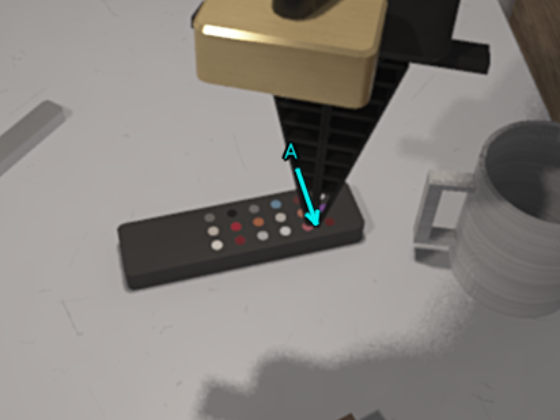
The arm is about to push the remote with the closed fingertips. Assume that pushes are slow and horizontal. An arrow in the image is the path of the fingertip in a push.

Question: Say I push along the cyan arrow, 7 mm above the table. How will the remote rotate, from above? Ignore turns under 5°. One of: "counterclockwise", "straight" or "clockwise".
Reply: clockwise
